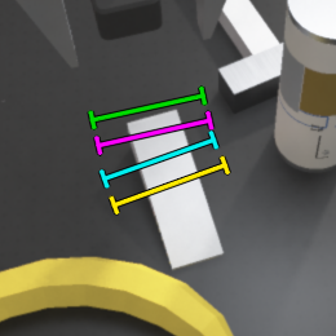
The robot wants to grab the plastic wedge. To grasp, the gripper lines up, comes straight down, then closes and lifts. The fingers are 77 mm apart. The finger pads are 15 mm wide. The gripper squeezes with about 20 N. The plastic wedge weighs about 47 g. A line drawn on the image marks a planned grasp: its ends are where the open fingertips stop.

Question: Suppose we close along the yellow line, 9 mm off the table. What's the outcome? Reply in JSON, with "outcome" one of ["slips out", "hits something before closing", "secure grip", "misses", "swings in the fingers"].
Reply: {"outcome": "secure grip"}
